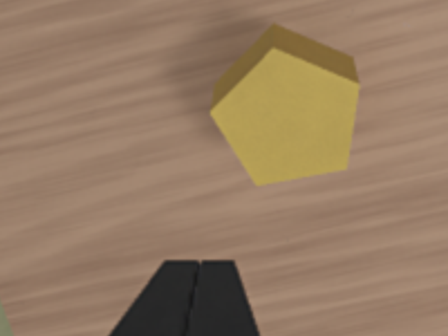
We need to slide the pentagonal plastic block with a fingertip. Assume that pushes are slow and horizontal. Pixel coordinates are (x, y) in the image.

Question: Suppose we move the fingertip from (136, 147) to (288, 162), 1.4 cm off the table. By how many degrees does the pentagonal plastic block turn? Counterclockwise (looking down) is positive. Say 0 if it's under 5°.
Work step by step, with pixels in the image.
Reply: In the image, it goes mostly right.
The center of mass is at (288, 105). Projected to the push's height, it's at (289, 111).
The push's line passes below the center of mass.
Pushing right, below the center of mass, turns it counterclockwise.
Answer: 35
